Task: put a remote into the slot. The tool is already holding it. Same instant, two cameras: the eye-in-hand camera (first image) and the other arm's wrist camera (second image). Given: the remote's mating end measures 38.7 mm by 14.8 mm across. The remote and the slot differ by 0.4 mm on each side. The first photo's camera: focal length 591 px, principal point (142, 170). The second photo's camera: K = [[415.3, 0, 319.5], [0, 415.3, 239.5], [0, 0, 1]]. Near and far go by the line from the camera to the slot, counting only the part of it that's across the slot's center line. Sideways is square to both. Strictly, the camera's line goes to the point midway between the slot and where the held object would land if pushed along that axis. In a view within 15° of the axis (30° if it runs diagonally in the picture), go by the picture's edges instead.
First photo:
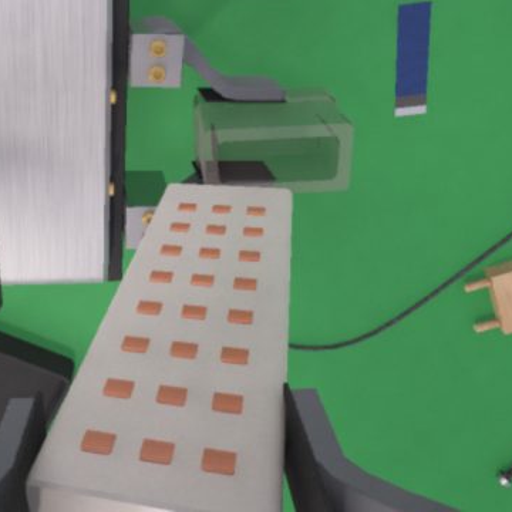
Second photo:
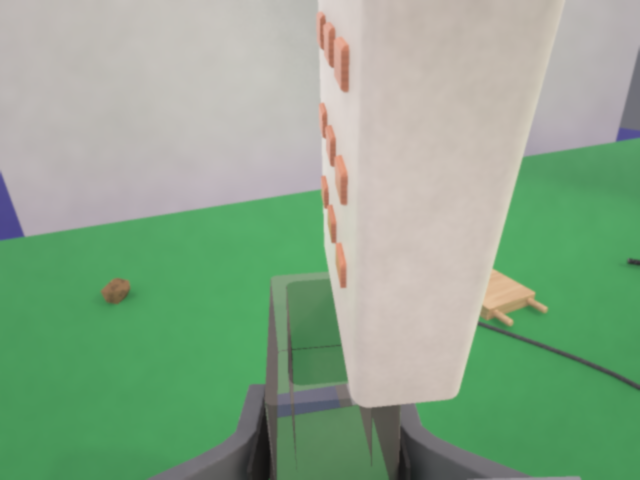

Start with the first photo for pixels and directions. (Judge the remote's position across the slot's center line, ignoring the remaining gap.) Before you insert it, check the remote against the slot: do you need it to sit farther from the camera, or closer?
Closer

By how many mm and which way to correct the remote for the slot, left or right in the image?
19.8 mm right

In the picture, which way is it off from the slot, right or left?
left

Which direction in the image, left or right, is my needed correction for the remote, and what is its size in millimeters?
Right, 19.8 mm

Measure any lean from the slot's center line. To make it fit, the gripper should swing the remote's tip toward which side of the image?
Left

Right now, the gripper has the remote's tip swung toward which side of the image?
Right

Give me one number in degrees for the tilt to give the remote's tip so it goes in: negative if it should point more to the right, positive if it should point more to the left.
+12°
